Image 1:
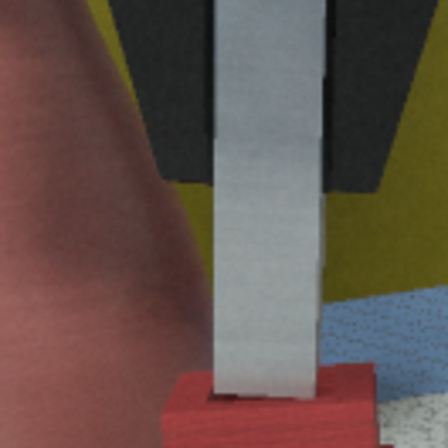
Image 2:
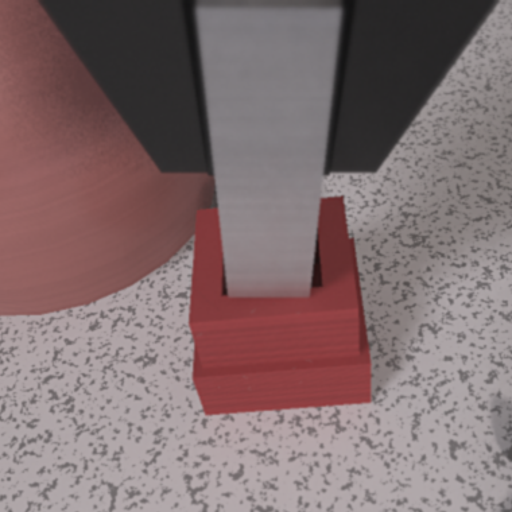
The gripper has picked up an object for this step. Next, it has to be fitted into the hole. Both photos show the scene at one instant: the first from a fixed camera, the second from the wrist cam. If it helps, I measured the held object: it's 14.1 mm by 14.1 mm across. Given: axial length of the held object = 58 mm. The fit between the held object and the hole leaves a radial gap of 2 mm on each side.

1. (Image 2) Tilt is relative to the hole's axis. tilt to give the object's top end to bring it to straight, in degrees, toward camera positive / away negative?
-14°
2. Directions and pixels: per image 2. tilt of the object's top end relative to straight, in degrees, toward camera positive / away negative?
+14°
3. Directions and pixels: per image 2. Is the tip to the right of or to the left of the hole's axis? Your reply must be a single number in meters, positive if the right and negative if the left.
-0.0006
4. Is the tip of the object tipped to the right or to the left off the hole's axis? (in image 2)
left
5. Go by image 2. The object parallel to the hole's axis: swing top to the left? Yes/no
yes
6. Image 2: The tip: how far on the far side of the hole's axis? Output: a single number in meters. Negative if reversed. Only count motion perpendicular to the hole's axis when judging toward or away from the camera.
-0.0043
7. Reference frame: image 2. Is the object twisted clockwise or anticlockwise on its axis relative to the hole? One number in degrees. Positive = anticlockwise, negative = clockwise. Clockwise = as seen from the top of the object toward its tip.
-2
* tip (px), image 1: [268, 375]
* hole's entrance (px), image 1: [272, 386]
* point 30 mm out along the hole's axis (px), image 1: [255, 179]
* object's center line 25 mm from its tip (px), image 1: [271, 209]
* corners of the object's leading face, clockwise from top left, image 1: [224, 353], [320, 358], [314, 398], [213, 393]
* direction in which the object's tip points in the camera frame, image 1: [-0.07, 0.88, 0.48]
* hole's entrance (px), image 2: [270, 255]
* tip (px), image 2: [268, 262]
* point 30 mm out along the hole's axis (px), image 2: [248, 115]
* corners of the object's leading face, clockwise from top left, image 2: [230, 229], [307, 229], [309, 297], [228, 297]
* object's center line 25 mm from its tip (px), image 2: [268, 172]
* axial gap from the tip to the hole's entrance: 0.0025 m
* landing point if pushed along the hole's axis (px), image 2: [270, 272]
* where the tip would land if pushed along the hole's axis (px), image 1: [269, 392]
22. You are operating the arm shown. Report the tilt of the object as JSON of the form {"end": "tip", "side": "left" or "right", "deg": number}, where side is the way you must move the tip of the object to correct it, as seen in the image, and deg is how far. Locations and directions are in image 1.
{"end": "tip", "side": "right", "deg": 5}
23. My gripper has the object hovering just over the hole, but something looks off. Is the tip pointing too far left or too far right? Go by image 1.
Too far left.
